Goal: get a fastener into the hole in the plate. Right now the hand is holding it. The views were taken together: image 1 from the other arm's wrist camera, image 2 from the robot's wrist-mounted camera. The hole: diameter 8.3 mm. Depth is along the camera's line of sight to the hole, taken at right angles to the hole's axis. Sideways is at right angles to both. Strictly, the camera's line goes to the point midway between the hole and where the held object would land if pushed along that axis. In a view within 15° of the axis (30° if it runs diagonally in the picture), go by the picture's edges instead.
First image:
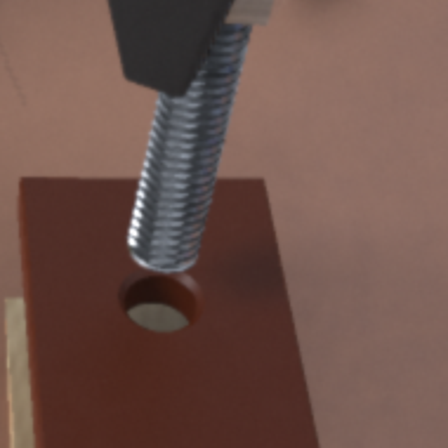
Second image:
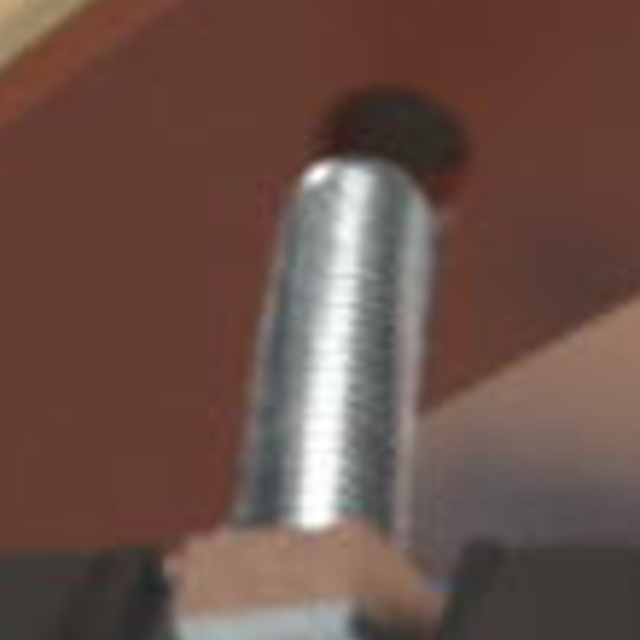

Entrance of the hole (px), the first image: (161, 298)
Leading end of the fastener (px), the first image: (161, 252)
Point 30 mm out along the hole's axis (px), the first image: (196, 106)
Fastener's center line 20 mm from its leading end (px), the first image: (195, 103)
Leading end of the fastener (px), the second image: (358, 220)
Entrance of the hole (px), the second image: (393, 161)
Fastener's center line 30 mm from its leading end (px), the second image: (311, 589)
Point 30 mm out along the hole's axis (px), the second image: (250, 507)
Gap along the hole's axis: 7.5 mm
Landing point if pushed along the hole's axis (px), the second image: (391, 147)
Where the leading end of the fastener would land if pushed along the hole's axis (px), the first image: (154, 296)

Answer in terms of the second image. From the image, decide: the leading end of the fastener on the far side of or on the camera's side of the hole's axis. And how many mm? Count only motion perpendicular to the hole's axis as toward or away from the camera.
Camera's side, 0.8 mm

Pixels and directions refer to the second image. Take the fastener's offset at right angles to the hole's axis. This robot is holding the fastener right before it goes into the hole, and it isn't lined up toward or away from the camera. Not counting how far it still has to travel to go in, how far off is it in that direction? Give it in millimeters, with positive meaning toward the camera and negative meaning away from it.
+0.8 mm

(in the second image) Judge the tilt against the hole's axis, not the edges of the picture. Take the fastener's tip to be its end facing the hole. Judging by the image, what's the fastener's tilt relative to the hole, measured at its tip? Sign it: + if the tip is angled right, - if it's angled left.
-8°

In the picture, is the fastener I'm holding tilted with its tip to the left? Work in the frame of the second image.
Yes

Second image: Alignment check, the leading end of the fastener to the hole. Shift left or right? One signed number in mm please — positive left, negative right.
-0.5

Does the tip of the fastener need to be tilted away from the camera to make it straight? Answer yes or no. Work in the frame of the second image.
no

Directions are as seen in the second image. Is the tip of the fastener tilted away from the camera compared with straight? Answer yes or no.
yes

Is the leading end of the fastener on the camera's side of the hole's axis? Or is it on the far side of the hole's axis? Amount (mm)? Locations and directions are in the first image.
Far side, 0.2 mm

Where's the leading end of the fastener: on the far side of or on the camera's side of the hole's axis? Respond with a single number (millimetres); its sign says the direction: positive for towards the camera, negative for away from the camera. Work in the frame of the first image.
-0.2
